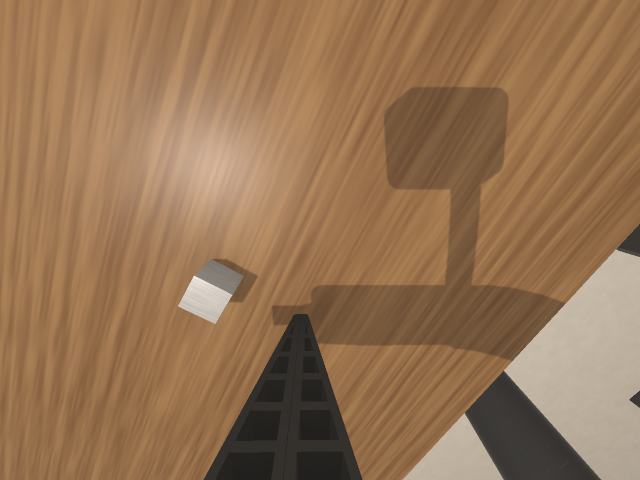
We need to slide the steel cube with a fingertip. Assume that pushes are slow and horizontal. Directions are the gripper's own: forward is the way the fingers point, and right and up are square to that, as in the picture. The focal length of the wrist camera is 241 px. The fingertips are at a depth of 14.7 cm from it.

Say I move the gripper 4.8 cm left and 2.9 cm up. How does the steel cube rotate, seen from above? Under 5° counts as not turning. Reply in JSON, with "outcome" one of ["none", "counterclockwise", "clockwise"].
{"outcome": "counterclockwise"}

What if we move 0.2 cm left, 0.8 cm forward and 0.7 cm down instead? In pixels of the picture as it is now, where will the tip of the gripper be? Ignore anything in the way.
[298, 324]

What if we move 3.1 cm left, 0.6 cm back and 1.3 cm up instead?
[245, 310]

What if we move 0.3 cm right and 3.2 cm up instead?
[304, 275]
